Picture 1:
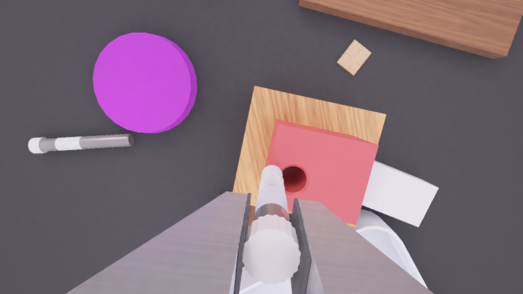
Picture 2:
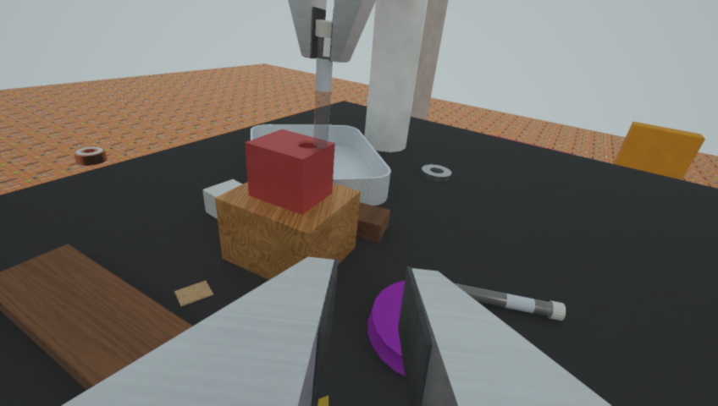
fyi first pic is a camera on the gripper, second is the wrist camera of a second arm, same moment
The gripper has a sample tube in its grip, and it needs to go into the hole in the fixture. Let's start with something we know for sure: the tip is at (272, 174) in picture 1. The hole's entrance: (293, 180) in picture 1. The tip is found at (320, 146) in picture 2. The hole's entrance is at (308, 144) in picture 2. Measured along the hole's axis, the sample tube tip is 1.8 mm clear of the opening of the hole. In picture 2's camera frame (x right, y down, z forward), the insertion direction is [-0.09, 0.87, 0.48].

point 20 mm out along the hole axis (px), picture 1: (297, 191)
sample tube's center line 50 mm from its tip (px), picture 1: (271, 205)
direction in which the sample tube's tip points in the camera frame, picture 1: [0.04, -0.12, 0.99]
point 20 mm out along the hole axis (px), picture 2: (308, 119)
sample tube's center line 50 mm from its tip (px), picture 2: (323, 78)
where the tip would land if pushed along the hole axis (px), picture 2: (320, 148)
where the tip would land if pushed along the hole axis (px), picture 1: (271, 173)
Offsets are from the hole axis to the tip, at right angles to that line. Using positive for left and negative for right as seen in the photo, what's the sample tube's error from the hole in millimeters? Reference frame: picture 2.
-9.3 mm
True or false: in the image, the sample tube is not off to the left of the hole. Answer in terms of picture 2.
True
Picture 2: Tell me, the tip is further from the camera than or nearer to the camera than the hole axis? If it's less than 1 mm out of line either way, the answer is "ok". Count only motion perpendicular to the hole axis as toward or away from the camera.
nearer
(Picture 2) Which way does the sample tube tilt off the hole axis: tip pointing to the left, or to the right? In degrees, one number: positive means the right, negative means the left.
-0.7
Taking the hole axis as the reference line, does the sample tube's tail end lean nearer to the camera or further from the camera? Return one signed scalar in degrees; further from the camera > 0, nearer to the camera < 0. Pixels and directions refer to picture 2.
-2.0
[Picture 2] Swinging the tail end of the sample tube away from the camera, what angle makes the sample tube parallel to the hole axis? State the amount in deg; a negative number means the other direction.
2.0
